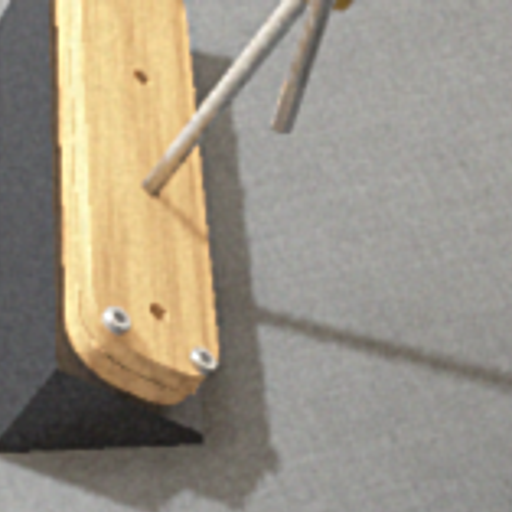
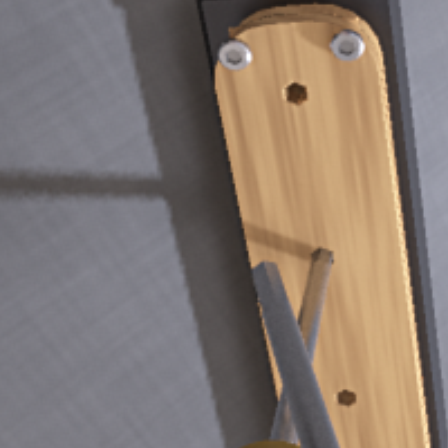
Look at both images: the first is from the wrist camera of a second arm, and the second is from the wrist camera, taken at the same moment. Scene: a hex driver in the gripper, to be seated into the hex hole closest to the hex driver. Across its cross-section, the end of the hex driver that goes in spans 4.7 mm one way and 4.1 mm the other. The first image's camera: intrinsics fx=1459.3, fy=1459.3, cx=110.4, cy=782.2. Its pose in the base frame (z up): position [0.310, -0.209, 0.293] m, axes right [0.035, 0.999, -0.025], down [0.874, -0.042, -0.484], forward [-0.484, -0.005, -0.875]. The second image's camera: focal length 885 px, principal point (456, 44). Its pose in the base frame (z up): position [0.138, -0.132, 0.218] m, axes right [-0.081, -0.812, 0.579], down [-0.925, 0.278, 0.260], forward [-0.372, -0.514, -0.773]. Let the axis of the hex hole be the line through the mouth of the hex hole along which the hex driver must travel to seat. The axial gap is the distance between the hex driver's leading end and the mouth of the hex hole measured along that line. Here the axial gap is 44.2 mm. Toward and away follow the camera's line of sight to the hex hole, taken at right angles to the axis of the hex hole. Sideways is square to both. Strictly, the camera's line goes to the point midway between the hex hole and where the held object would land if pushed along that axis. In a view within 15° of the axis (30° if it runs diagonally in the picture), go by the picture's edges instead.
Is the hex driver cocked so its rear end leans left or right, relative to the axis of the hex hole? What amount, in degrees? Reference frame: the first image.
Left, 21 degrees

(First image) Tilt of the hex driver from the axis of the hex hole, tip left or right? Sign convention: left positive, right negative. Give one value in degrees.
-21

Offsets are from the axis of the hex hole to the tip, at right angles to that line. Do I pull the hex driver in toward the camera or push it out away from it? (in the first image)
Pull it in toward the camera, 9.9 mm.

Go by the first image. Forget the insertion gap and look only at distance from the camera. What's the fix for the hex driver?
Move it toward the camera.

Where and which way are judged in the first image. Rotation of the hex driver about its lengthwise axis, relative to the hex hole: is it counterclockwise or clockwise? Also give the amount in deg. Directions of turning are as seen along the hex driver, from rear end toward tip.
Clockwise, 4 degrees
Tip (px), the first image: (280, 128)
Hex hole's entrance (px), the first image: (159, 312)
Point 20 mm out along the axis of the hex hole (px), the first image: (213, 249)
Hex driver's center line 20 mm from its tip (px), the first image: (312, 32)
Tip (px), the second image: (264, 270)
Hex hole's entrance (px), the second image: (295, 93)
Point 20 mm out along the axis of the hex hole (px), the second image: (278, 139)
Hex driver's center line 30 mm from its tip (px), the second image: (307, 408)
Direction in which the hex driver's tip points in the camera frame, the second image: [-0.38, -0.41, 0.83]
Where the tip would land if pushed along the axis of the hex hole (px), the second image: (303, 142)
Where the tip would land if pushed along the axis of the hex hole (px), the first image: (156, 275)

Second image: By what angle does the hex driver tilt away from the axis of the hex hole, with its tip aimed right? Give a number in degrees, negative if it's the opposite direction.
-21

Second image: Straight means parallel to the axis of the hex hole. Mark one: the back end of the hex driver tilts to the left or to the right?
right

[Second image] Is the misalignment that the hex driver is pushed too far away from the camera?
Yes
